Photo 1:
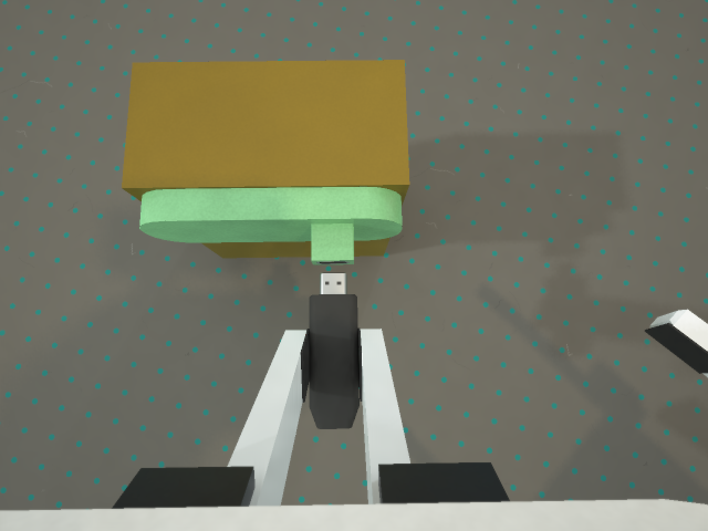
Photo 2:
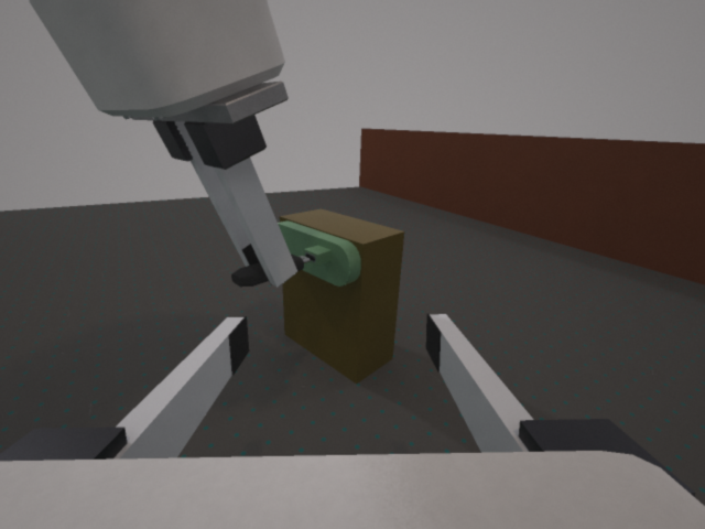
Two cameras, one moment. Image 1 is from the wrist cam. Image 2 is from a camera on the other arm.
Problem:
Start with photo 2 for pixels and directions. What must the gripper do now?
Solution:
It's lined up and straight, so slide it straight in.
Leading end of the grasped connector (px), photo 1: [333, 273]
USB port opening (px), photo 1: [333, 262]
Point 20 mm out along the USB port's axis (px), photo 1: [333, 326]
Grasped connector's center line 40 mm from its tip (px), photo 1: [334, 406]
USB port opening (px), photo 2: [310, 257]
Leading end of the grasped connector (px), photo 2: [306, 258]
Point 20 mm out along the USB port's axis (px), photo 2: [283, 265]
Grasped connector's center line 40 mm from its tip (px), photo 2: [246, 277]
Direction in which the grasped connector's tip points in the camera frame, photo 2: [0.69, -0.25, 0.67]
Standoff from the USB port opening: 3 mm
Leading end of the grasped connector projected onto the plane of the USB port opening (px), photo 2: [310, 257]
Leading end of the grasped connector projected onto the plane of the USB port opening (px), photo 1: [333, 262]

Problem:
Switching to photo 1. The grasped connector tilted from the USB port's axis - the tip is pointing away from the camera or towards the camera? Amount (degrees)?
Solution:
Towards, 1 degree
